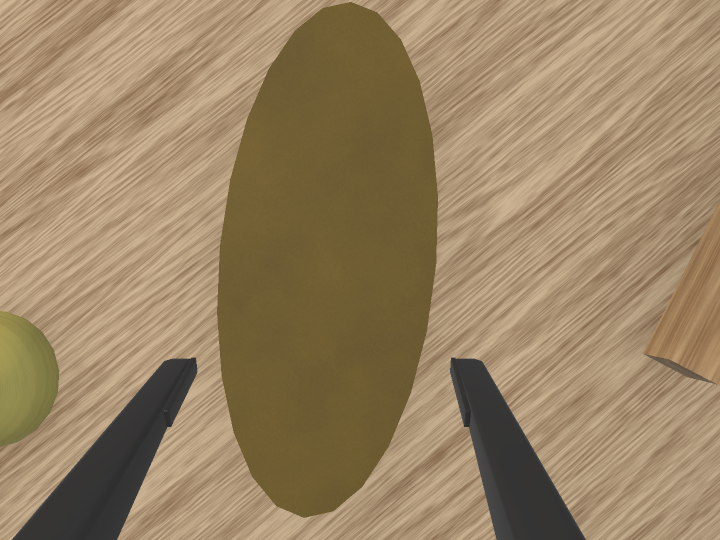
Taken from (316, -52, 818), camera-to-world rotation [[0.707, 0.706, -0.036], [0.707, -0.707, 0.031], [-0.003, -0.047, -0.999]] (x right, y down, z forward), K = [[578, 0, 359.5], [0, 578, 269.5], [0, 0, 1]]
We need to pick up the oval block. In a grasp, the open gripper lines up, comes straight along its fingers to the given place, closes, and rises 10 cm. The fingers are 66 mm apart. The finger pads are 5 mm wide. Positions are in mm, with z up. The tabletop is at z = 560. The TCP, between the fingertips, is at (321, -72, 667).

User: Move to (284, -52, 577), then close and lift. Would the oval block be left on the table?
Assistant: Yes

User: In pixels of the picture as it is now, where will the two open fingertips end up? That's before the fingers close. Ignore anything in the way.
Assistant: (230, 244) and (387, 244)

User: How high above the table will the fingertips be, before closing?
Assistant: 17 mm
